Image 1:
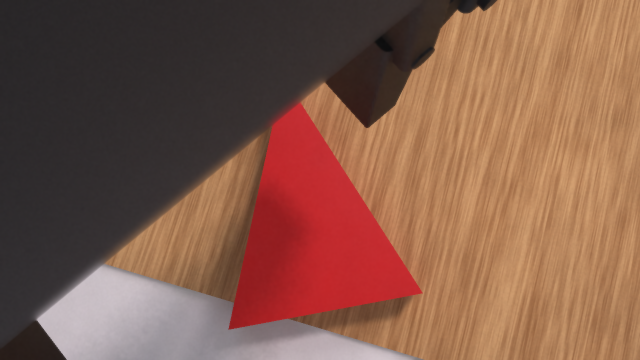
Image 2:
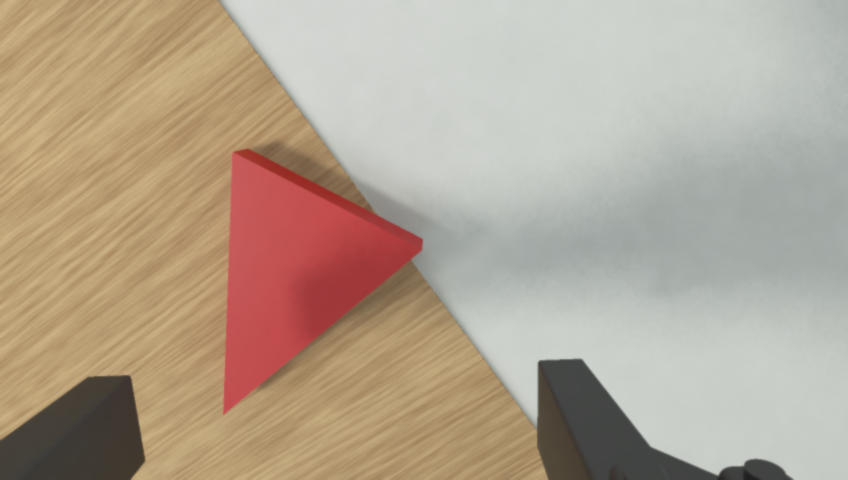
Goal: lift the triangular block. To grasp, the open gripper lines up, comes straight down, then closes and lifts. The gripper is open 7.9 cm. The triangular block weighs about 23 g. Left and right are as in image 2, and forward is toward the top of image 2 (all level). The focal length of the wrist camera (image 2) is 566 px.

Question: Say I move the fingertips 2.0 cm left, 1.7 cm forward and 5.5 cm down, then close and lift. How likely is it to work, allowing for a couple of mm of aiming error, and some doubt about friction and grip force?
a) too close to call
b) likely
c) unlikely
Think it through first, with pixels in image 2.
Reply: Open fingertips: (155, 263) and (431, 253)
Their height above the table: 0.5 cm
Way in: clear.
The fingers overlap it by 0.8 cm from their tips.
Width at the pads: 5.3 cm
Once gripped, the pads press on it head-on.
Weight: about 23 g
Center of mass: (297, 270), 0.9 cm horizontally from the middle of where it's gripped
The pads can hold that.
Answer: b

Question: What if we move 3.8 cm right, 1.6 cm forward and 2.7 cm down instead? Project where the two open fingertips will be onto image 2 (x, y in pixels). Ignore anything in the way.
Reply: (344, 298) and (677, 285)

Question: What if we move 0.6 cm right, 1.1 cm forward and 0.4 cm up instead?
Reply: (154, 377) and (578, 362)

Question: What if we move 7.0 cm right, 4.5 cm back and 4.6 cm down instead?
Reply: (469, 473) and (737, 464)

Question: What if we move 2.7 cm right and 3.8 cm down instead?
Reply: (311, 343) and (613, 331)
